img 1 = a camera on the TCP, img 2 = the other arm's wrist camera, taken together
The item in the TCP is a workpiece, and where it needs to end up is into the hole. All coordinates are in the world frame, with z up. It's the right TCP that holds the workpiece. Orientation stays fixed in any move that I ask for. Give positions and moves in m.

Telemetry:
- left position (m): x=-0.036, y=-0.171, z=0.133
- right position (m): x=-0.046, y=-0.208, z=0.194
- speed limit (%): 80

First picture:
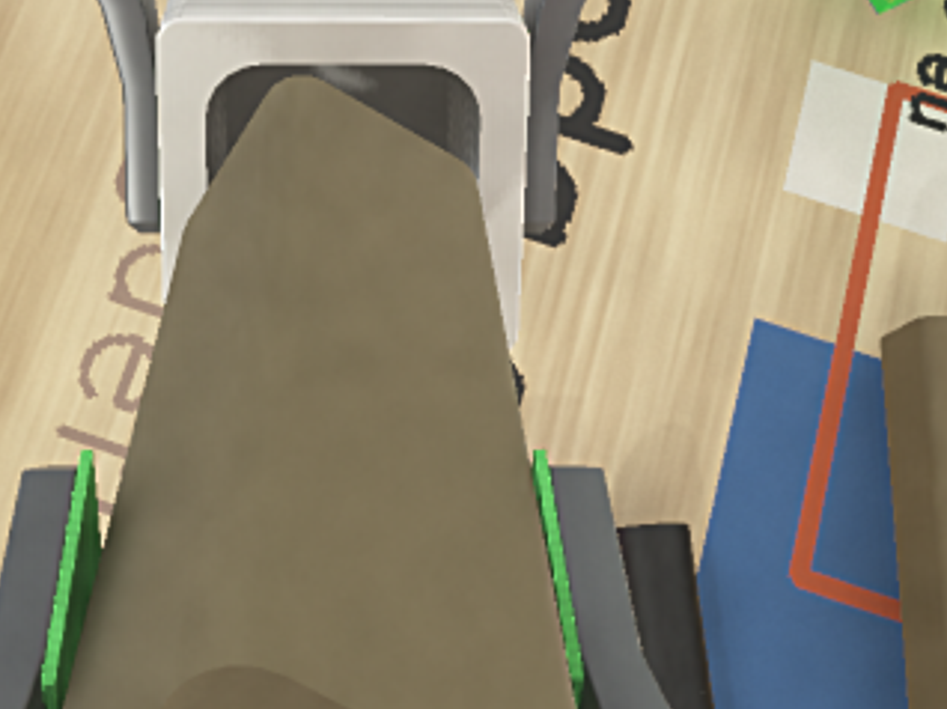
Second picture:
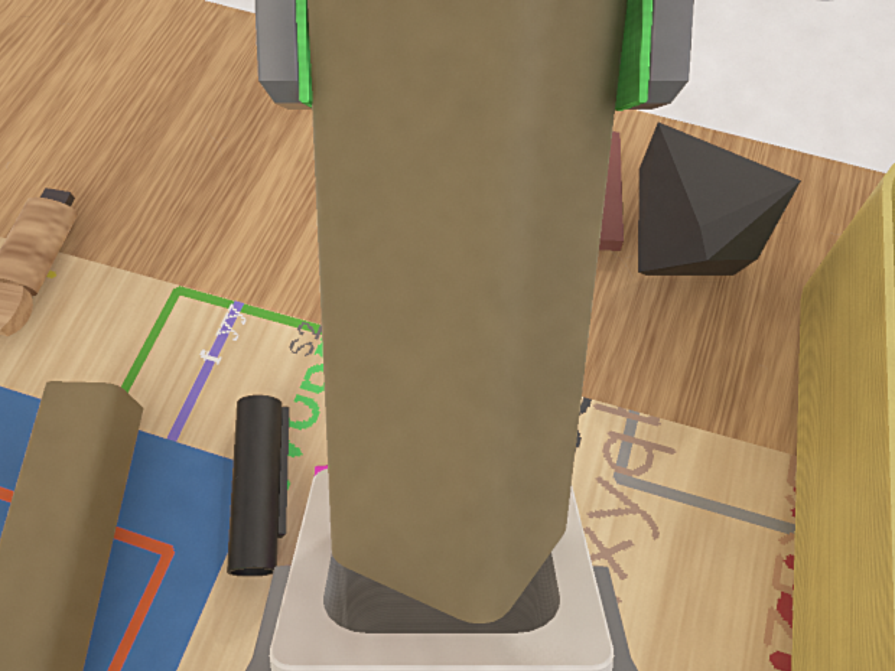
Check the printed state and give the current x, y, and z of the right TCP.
x=-0.046, y=-0.208, z=0.194
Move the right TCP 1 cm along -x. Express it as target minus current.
x=-0.010, y=0.000, z=0.000
